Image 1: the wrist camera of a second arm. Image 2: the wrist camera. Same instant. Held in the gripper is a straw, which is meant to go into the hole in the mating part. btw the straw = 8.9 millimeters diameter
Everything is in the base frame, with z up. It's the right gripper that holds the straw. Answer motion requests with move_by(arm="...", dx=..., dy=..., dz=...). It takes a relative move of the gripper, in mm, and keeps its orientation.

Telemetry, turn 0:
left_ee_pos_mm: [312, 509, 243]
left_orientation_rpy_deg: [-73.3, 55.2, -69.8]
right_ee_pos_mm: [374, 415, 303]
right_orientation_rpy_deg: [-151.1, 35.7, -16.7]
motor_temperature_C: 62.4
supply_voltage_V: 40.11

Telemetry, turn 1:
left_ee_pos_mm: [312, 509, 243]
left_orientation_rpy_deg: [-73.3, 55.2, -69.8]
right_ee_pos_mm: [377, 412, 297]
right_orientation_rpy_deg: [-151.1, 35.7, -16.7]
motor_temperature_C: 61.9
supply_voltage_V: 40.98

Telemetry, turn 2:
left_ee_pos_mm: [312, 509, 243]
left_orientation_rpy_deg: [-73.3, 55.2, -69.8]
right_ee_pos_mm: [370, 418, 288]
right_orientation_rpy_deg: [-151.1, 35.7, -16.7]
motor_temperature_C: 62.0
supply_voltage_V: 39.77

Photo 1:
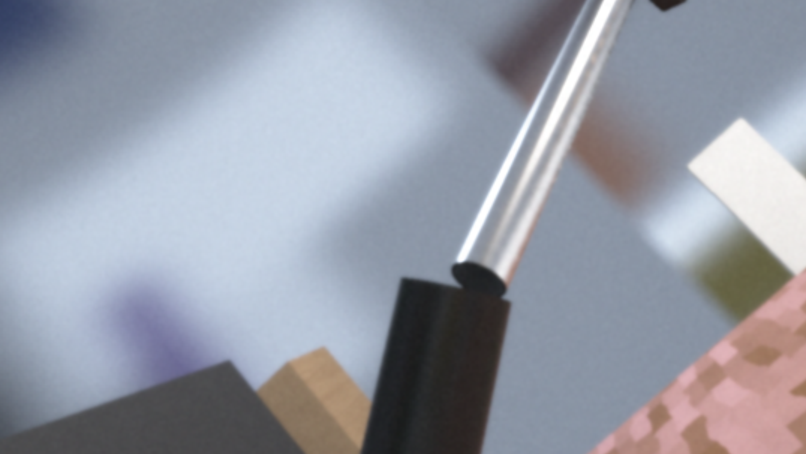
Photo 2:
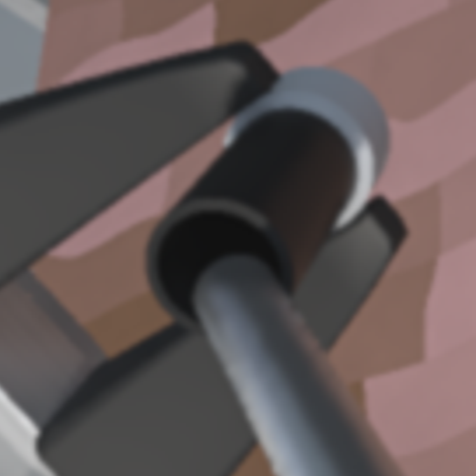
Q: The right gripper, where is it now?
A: [370, 418, 288]
